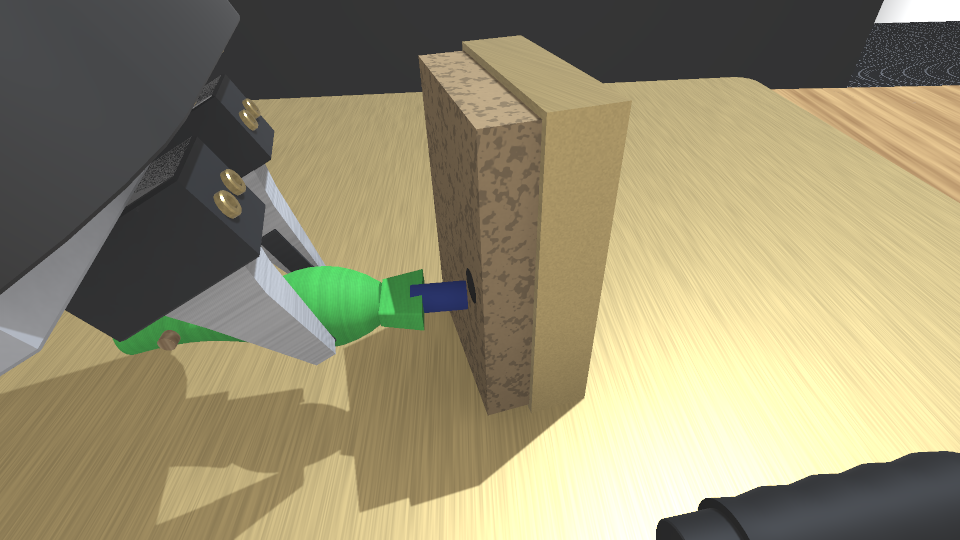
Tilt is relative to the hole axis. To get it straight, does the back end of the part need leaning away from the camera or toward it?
Toward the camera
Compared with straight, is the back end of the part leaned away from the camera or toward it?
Away from the camera
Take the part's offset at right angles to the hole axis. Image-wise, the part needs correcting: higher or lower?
Higher
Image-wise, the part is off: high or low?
Low
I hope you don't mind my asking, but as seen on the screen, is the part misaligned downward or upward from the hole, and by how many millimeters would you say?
Downward, 2 mm
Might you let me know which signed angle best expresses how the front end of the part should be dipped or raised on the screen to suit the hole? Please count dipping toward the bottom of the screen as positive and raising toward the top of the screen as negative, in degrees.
-7°
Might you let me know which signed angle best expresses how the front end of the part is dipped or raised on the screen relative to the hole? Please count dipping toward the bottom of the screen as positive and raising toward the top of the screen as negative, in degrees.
+7°
